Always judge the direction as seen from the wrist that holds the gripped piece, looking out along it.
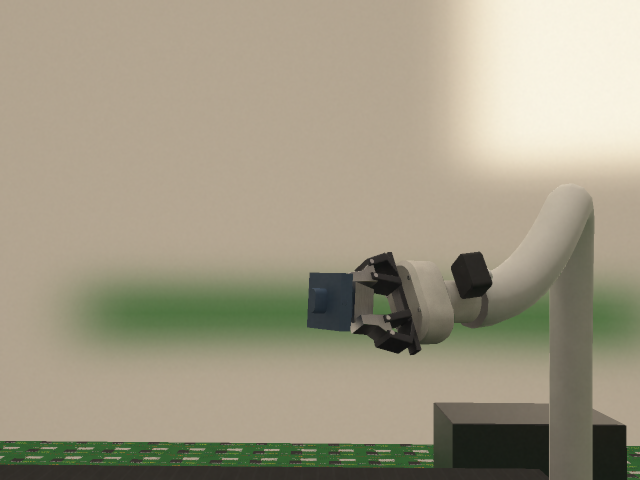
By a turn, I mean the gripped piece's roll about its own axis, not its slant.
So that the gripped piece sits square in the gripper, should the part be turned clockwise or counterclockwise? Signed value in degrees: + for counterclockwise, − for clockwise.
-27
